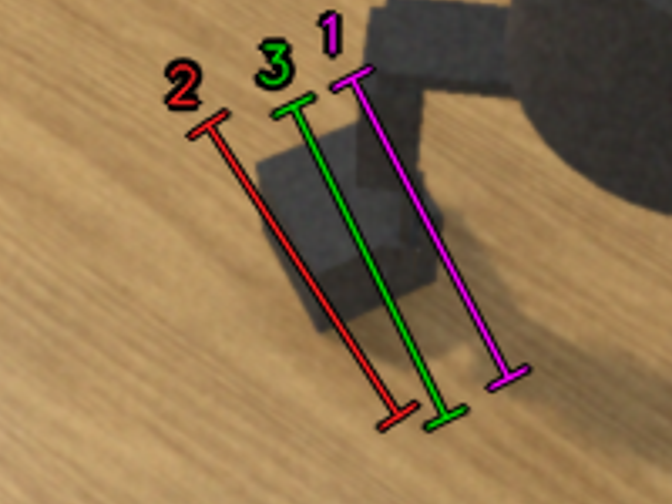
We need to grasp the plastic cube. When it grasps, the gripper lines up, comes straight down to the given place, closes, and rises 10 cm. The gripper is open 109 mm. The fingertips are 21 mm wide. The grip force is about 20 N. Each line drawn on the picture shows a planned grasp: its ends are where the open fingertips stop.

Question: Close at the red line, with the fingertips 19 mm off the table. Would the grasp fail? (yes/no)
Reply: no
